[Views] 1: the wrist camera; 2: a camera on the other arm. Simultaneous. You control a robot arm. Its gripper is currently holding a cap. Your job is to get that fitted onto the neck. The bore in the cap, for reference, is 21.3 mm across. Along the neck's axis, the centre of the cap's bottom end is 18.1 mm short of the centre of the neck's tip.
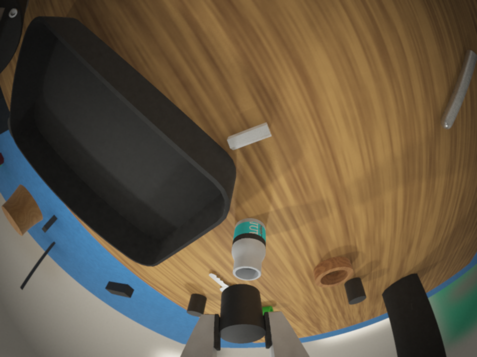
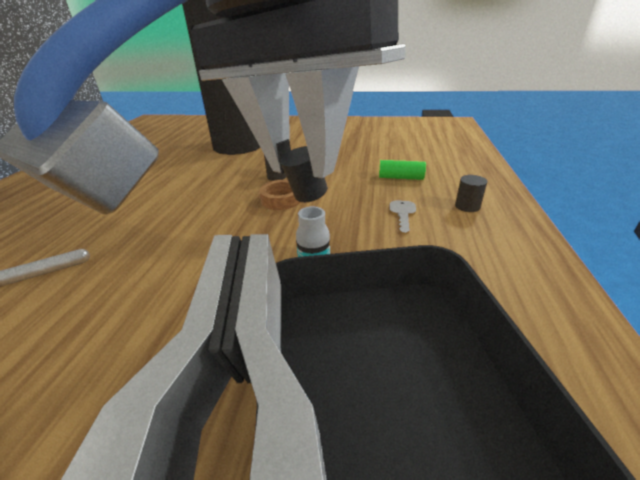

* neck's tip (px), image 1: [246, 274]
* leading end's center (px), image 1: [240, 295]
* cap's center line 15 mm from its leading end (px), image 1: [241, 315]
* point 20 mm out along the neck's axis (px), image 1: [244, 300]
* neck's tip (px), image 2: [311, 212]
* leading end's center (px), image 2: [311, 192]
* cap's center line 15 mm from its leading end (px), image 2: [304, 173]
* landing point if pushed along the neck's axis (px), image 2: [312, 215]
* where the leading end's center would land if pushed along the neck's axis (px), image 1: [243, 272]
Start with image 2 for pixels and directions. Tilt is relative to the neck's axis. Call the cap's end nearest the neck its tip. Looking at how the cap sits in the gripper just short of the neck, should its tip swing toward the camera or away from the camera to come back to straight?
Its tip should swing 7° toward the camera.
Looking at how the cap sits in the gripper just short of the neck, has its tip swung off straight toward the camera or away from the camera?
Its tip has swung 7° away from the camera.
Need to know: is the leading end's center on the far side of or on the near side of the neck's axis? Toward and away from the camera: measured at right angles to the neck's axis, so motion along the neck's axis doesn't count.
near side
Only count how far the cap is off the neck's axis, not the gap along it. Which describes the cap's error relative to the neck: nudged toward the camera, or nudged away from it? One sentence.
It's nudged toward the camera.
